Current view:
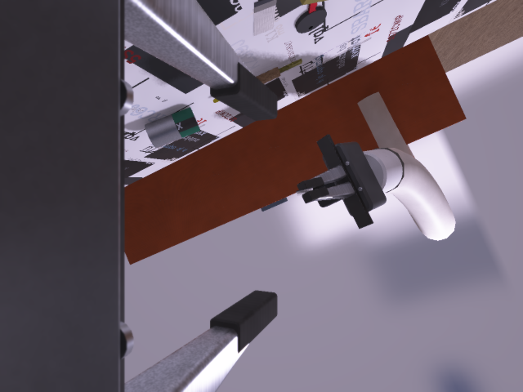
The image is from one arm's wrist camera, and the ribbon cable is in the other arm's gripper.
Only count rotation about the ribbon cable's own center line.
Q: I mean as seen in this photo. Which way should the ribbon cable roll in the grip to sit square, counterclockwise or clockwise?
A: counterclockwise

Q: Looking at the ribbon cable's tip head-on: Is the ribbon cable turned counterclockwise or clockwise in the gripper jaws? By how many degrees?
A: 10° clockwise

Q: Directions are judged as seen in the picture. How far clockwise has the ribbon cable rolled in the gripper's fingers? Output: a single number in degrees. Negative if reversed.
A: 10
